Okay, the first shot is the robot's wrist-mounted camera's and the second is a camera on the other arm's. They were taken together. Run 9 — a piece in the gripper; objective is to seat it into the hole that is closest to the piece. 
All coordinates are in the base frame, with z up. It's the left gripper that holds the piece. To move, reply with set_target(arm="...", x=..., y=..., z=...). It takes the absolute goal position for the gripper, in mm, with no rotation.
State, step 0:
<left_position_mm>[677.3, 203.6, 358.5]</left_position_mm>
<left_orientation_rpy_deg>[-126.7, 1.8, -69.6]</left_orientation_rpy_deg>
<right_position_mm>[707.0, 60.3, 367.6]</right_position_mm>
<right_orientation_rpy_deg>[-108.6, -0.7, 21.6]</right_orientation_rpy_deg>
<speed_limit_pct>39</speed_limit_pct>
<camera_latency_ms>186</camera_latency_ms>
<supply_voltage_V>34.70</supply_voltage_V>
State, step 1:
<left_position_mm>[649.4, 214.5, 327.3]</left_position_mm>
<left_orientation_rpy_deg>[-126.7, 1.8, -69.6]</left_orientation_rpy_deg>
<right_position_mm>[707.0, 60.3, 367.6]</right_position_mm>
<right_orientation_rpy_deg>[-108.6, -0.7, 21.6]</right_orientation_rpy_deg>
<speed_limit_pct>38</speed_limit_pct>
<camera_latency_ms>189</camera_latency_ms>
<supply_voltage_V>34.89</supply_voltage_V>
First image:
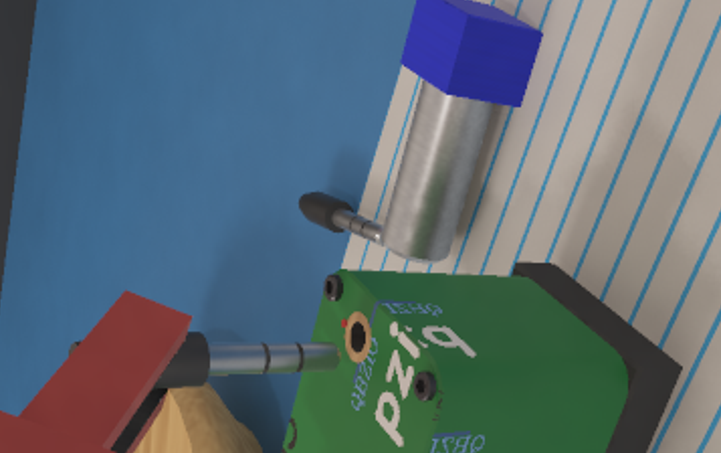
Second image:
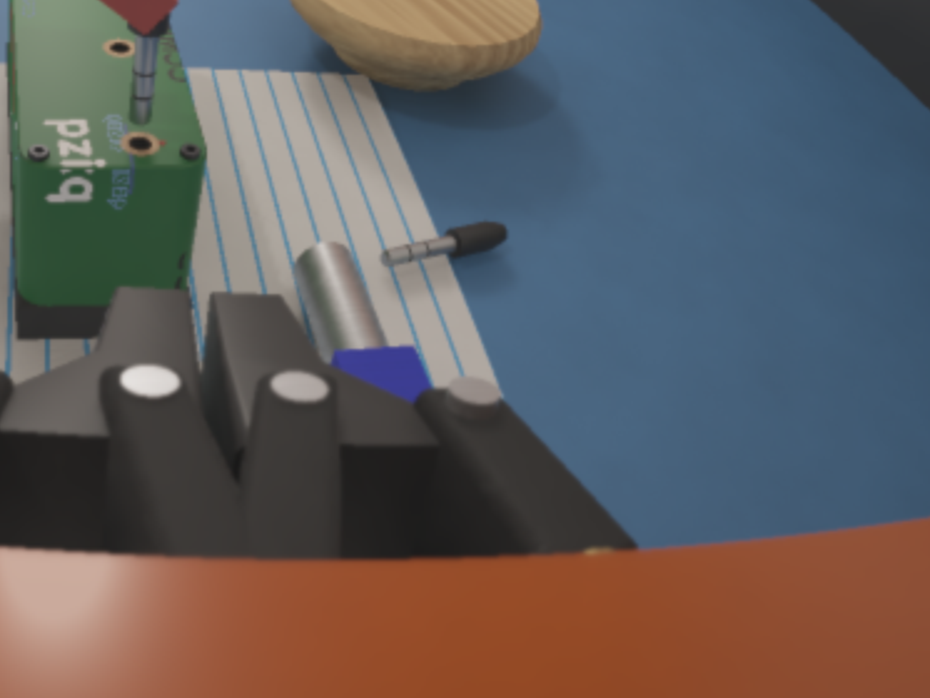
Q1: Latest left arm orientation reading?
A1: [-126.7, 1.8, -69.6]
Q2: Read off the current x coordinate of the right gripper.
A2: 707.0
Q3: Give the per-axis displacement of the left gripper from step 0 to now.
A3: [-27.9, 10.9, -31.2]
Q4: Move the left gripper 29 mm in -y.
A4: set_target(arm="left", x=649.4, y=185.5, z=327.3)
